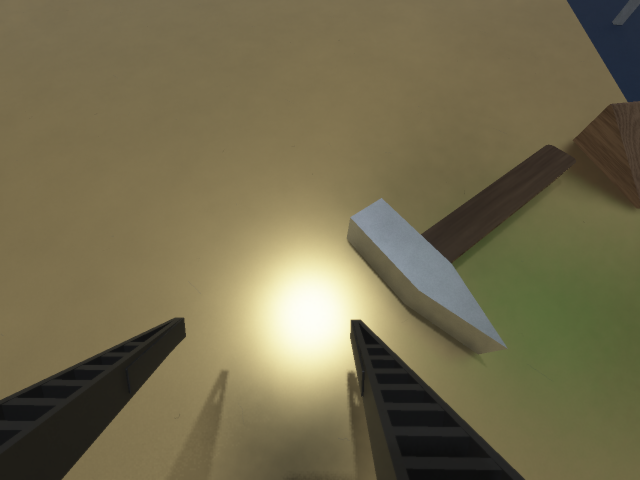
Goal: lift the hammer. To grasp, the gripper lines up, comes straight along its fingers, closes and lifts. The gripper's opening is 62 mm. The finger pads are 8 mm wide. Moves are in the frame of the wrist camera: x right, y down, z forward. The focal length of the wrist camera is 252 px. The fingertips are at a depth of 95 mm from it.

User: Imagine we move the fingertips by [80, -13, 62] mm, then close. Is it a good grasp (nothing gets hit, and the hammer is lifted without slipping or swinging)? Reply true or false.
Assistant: true

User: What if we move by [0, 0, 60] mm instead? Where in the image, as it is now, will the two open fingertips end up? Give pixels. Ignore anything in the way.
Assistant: [237, 293] and [338, 294]

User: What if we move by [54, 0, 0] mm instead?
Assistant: [329, 327] and [495, 328]
